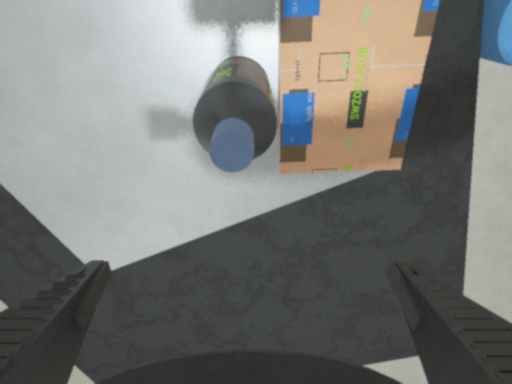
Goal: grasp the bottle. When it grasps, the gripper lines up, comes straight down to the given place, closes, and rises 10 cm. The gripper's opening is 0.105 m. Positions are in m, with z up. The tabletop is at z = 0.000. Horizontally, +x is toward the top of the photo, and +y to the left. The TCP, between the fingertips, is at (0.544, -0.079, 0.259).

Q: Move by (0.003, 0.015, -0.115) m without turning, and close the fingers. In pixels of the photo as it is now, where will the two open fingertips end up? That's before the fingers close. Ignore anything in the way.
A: (152, 140) and (305, 141)

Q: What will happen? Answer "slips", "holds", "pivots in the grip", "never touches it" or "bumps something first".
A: holds
